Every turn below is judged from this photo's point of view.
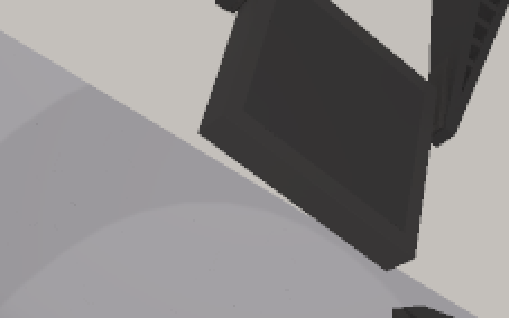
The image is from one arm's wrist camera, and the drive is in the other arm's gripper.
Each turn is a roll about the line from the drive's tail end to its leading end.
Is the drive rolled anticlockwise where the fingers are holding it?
no
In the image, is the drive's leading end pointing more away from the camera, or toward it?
toward
